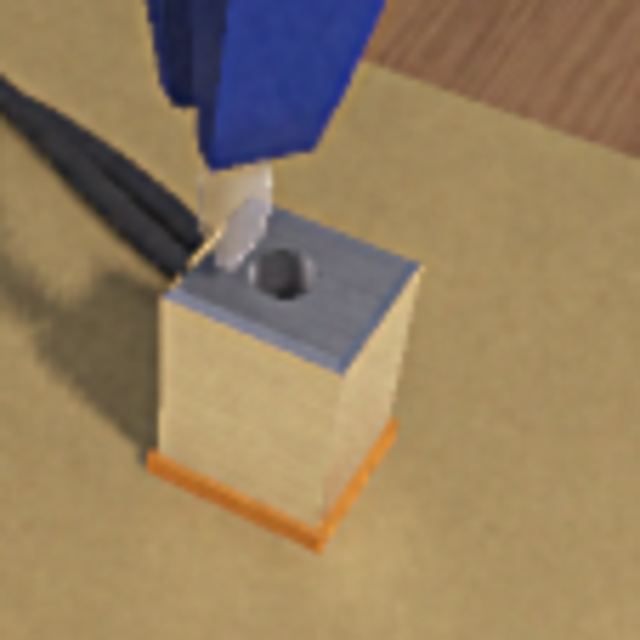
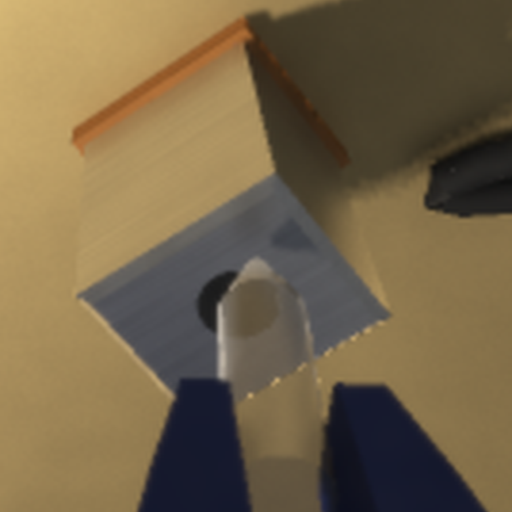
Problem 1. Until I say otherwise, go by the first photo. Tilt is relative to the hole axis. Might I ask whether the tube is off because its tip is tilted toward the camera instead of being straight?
No
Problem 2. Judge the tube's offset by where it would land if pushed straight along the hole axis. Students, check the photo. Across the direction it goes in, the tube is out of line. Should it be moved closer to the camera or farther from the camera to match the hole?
Farther
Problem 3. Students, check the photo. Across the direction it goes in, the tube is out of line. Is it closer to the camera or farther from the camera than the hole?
Closer
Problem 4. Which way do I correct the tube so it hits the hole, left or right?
right
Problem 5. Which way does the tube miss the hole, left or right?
left
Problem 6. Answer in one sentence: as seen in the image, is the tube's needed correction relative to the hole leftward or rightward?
Its needed correction is rightward.
